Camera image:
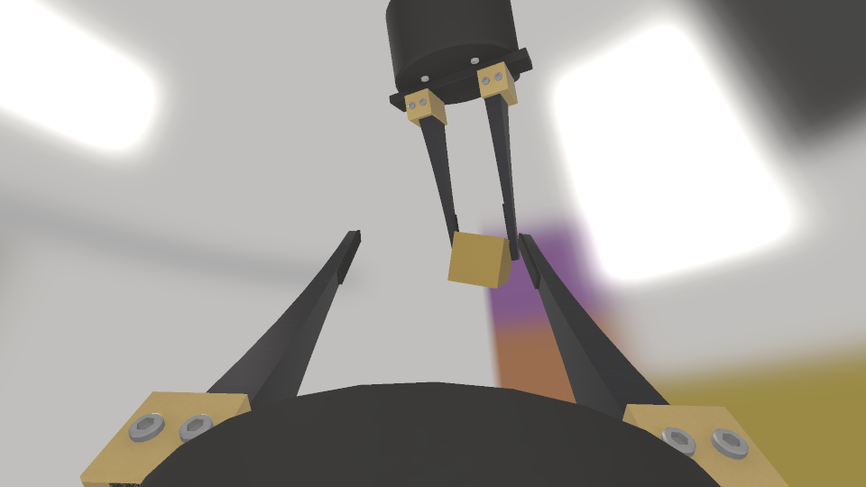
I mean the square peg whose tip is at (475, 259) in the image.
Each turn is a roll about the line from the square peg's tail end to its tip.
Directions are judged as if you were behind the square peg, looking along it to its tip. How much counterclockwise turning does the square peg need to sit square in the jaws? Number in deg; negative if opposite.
-17
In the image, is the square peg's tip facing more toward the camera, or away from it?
toward
